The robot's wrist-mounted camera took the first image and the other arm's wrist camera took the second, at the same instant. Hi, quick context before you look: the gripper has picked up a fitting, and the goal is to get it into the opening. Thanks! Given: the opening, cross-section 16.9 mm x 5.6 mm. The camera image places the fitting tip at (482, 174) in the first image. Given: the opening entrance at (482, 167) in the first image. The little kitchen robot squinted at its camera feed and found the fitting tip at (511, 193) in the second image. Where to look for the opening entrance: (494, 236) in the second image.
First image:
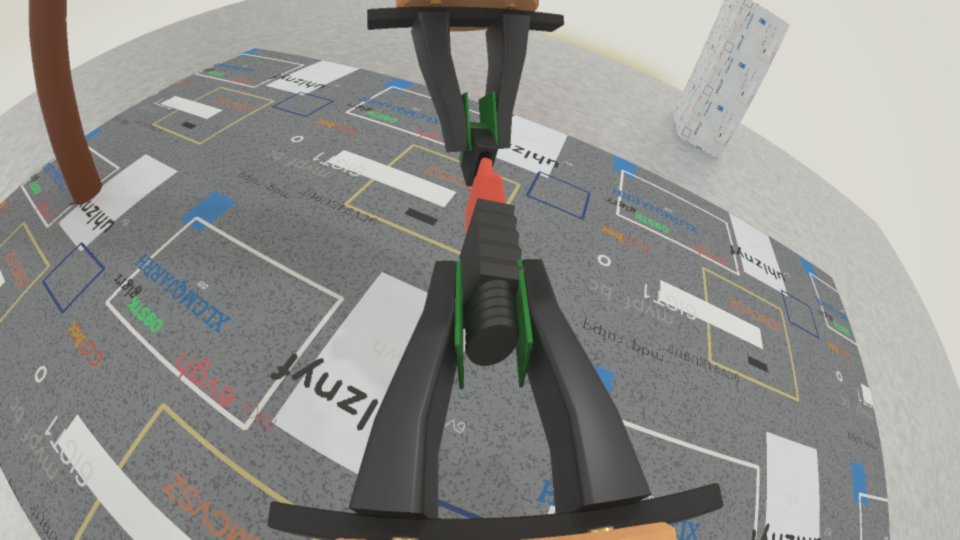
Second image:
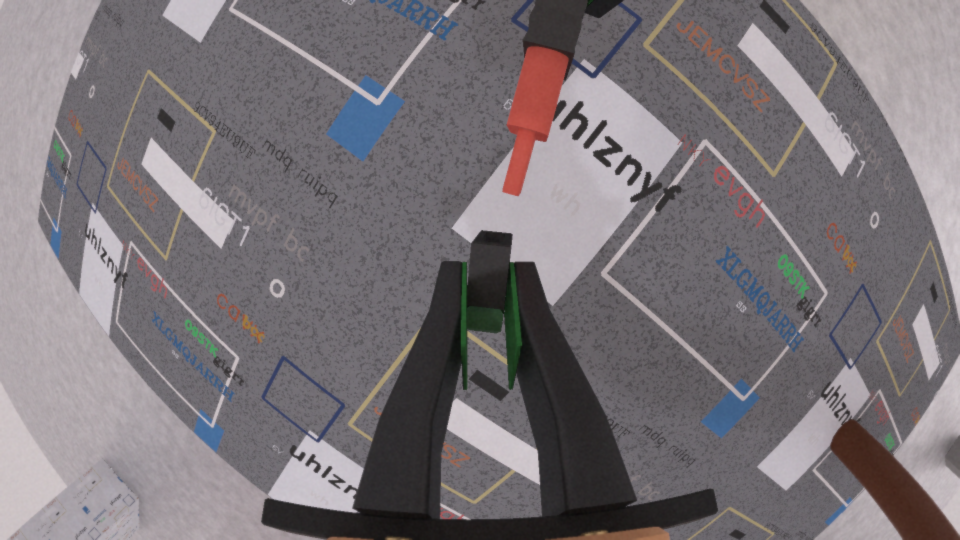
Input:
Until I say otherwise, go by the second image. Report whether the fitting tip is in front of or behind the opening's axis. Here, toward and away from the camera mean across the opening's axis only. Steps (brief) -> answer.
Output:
The second image: leading end at (511, 193), opening at (494, 236)
The first image: leading end at (482, 174), opening at (482, 167)
Let g be the gap along the axis, d the offset away from the second image's camera, and s the offset to the right in the second image
s ≈ 3.5 mm
In the second image it looks 11.6 mm out along the axis: 0.99 g + 0.16 d = 11.6
In the first image it looks 2.4 mm out along the axis: 0.58 g + 0.73 d - 0.36 s = 2.4
Solving: g = 12.5 mm, d = -4.9 mm
Answer: in front

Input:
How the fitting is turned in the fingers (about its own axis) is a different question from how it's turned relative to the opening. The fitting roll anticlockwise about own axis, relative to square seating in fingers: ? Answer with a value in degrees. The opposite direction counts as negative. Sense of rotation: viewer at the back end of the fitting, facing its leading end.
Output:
-14

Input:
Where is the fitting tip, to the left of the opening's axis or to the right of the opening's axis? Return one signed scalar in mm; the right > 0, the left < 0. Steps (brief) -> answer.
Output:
Leading end at (511, 193), opening at (494, 236)
Gap along the axis ≈ 12.6 mm
Pushed straight in, it lands at (506, 241)
Its miss has a component of 13.1 px to the right
Scale that way ≈ 3.77 px/mm
Offset = 13.1 / 3.77 = 3.5 mm
Answer: 3.5

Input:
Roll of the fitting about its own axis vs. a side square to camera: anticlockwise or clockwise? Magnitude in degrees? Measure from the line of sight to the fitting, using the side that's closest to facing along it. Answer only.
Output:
2 degrees clockwise

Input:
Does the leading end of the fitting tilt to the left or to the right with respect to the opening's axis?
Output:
left
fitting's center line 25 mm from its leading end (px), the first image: (484, 213)
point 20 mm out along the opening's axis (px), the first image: (492, 195)
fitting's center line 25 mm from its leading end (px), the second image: (537, 99)
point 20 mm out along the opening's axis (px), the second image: (501, 163)
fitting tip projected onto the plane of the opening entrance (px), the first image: (476, 157)
